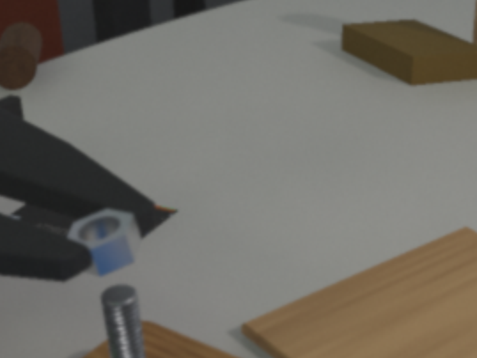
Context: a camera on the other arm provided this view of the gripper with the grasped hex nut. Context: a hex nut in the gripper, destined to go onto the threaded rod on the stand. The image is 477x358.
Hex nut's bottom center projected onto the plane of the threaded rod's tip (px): [114, 296]
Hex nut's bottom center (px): [108, 256]
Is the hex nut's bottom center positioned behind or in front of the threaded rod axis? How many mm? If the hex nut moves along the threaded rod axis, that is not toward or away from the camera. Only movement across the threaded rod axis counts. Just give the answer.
1 mm in front
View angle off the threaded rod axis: 58°
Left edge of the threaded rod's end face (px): [100, 296]
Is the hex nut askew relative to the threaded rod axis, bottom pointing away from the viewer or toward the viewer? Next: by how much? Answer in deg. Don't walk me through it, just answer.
1° away
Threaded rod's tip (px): [118, 293]
